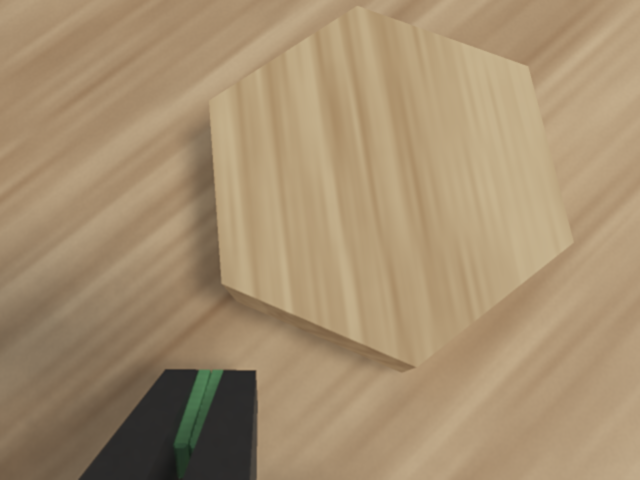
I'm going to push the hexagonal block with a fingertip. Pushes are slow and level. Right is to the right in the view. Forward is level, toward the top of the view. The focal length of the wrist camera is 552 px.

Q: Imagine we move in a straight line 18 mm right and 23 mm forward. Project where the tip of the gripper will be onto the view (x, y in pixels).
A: (307, 266)

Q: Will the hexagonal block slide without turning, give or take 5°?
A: Yes.

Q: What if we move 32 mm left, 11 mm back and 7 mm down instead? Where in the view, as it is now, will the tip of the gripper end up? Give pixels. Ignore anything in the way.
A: (56, 440)
